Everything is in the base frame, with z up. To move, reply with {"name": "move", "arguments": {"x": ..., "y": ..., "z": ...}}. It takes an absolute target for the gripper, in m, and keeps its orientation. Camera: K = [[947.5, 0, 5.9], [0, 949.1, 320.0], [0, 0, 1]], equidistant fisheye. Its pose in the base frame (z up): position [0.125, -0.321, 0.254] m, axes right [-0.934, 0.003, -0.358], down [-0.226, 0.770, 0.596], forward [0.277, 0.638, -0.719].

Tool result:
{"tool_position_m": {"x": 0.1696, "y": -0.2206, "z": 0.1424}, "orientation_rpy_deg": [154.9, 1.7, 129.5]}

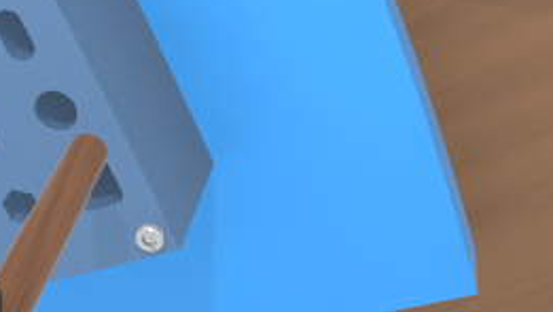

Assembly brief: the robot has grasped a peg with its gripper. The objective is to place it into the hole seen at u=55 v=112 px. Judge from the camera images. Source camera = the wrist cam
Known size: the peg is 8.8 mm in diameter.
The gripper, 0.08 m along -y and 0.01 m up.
{"name": "move", "arguments": {"x": 0.1696, "y": -0.3006, "z": 0.1524}}

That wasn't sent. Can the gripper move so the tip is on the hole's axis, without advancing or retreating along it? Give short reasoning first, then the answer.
Now at {"x": 0.1696, "y": -0.2206, "z": 0.1424}
Move by {"x": 0.0115, "y": -0.0018, "z": 0.0000}
x: 0.1696 + 0.0115 = 0.1811
y: -0.2206 - 0.0018 = -0.2224
z: 0.1424 + 0.0000 = 0.1424
=> {"name": "move", "arguments": {"x": 0.1811, "y": -0.2224, "z": 0.1424}}
